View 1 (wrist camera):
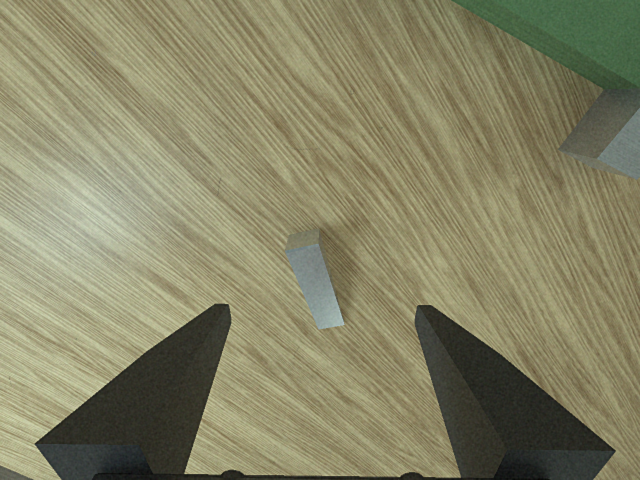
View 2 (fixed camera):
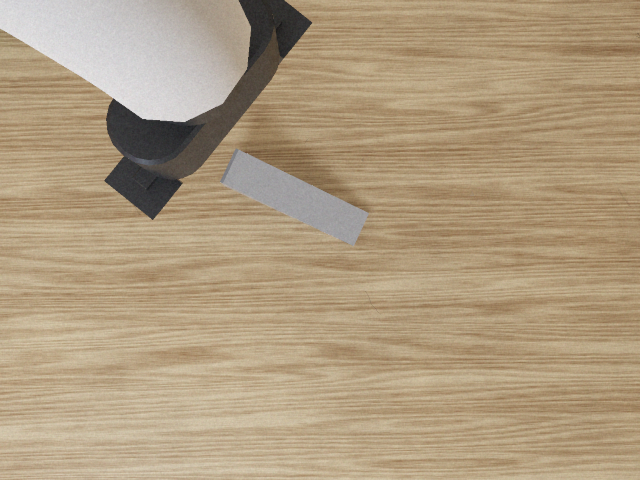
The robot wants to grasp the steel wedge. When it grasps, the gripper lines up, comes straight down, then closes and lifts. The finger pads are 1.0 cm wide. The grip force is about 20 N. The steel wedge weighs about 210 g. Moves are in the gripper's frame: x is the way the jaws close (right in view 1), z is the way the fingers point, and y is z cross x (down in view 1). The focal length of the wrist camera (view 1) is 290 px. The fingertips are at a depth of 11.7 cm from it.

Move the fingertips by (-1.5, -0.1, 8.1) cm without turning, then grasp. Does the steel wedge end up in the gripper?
No.

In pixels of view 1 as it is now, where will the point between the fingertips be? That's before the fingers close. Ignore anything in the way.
(300, 228)

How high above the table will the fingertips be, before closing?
1.3 cm
